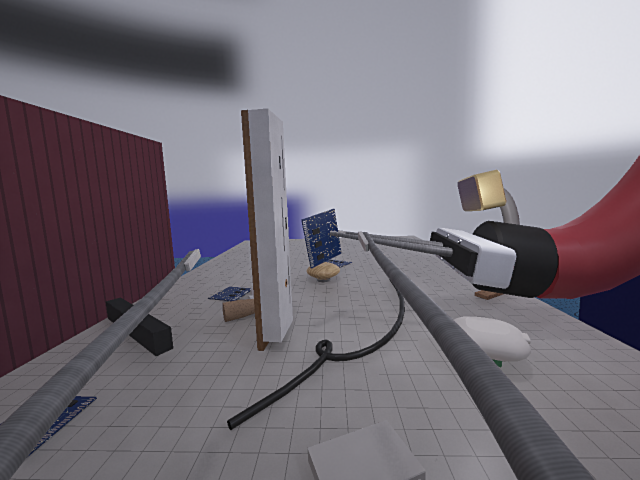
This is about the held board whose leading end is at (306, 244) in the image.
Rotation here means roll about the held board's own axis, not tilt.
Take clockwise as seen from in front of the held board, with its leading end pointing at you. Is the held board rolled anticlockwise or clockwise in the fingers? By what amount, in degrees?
Clockwise, 10 degrees
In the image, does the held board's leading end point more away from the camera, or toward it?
Toward
